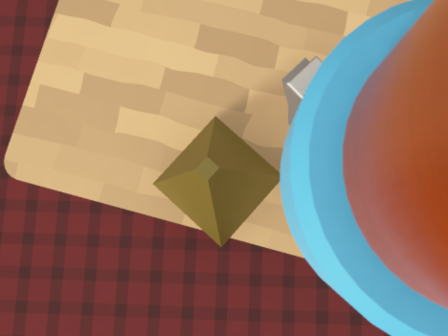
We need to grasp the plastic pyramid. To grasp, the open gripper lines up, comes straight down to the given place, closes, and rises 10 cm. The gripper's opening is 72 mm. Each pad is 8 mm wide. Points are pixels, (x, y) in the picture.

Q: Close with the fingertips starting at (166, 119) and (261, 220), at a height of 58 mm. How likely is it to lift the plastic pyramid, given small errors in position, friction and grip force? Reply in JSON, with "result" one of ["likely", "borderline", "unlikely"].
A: {"result": "likely"}
